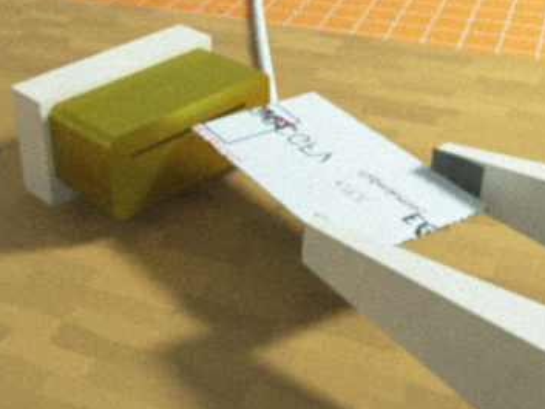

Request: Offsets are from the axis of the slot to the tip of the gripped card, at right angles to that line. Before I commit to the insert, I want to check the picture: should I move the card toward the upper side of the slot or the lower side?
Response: Move it toward the lower side in the picture.

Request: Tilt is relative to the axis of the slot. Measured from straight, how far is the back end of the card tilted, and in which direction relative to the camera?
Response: 7°, toward the camera

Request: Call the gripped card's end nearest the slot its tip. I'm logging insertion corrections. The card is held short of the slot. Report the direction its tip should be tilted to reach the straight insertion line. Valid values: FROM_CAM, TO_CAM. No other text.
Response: TO_CAM

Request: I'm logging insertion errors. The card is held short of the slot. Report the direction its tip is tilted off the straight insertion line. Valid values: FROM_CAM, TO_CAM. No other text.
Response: FROM_CAM

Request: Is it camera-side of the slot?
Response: No.

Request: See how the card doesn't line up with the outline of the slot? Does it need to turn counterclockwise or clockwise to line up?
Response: counterclockwise

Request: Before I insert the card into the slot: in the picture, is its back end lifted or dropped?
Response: Dropped

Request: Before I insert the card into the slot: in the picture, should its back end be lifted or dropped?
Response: Lifted
